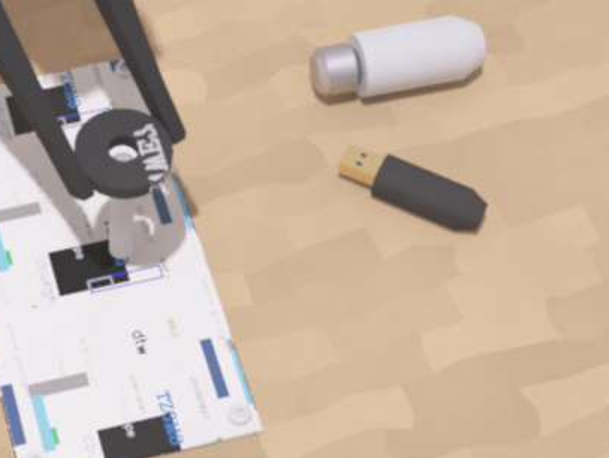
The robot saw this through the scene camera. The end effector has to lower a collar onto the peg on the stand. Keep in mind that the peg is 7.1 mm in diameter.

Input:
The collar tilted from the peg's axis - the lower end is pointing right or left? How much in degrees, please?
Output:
left, 2°
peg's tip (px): (123, 160)
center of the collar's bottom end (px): (122, 158)
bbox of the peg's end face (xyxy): [114, 153, 131, 167]
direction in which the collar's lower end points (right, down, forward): [-0.01, 0.55, 0.83]
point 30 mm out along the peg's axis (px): (124, 97)

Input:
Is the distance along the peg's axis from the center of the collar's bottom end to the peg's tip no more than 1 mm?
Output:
yes
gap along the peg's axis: 0.8 mm
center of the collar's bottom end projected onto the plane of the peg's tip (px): (122, 160)
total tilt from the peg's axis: 3°
